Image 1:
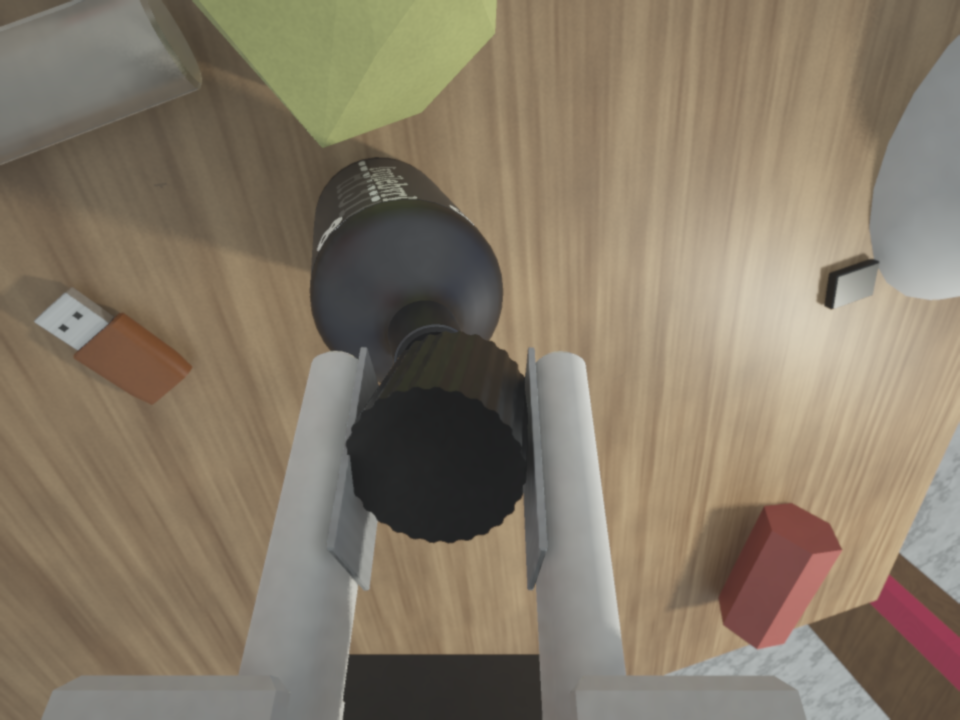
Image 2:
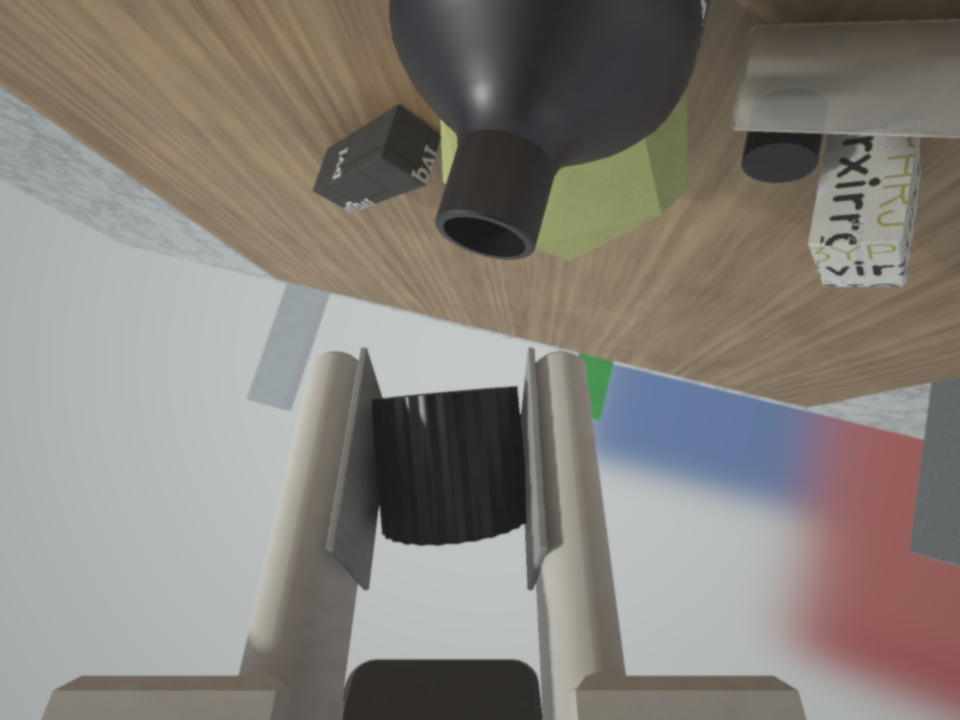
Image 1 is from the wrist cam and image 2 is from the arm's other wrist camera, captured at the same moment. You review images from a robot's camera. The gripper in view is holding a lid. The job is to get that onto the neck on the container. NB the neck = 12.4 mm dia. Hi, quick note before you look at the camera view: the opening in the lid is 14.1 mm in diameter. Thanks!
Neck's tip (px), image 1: (433, 360)
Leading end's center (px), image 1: (457, 398)
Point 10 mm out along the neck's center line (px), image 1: (445, 393)
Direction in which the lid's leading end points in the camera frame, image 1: [0.09, -0.37, 0.92]
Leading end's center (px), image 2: (445, 392)
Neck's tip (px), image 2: (484, 238)
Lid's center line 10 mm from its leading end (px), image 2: (452, 474)
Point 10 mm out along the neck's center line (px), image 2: (461, 316)
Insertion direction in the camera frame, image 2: [0.26, -0.95, 0.16]
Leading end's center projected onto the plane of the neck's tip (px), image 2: (484, 252)
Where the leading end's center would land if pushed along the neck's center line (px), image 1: (431, 334)
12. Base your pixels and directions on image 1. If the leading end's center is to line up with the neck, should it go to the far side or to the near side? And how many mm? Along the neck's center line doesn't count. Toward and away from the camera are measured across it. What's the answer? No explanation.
4.5 mm to the far side
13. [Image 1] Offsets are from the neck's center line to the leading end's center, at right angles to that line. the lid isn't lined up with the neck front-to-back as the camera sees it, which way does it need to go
back, away from the camera
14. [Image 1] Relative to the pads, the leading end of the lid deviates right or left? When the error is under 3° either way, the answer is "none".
Right
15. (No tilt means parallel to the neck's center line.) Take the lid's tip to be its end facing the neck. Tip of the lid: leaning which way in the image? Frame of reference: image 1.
Right
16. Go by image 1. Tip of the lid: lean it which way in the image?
Left
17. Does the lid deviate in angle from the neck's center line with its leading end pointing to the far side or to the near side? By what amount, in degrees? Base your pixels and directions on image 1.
13° to the far side
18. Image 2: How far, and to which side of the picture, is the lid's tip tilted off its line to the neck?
21° to the left
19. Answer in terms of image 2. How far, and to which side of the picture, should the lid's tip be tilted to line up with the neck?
21° to the right
